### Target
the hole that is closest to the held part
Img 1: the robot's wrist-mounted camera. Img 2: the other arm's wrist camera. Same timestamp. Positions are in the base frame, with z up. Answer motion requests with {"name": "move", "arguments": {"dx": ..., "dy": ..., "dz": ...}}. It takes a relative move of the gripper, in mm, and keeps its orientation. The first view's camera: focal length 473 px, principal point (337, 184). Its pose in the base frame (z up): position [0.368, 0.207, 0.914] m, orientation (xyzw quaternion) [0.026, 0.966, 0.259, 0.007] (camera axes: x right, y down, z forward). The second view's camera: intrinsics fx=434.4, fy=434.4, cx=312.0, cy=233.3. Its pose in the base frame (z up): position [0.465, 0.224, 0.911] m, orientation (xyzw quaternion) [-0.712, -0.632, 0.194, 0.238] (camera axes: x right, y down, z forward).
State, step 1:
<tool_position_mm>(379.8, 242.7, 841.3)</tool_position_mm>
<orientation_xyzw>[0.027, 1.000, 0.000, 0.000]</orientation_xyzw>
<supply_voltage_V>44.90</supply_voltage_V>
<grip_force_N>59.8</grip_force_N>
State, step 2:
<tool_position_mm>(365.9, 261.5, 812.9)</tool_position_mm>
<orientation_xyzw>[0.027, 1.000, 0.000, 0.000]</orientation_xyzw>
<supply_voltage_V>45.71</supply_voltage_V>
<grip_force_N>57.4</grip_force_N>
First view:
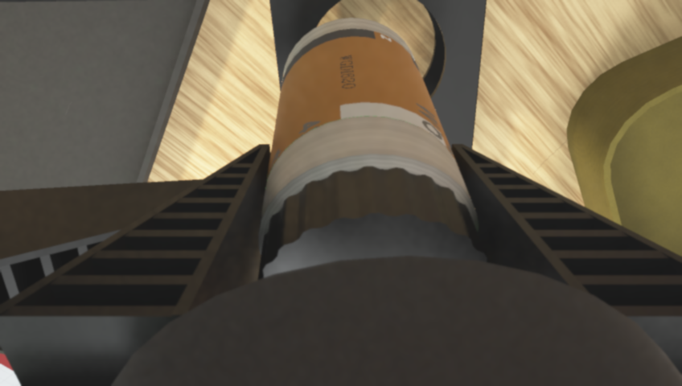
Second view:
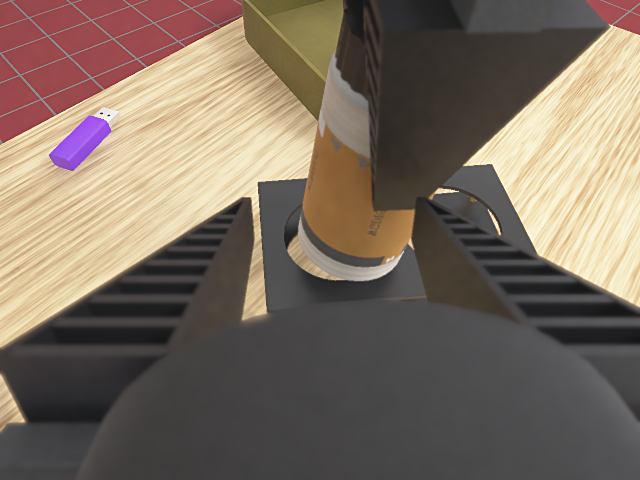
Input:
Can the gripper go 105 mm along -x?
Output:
{"name": "move", "arguments": {"dx": -105.0, "dy": 0.0, "dz": 0.0}}
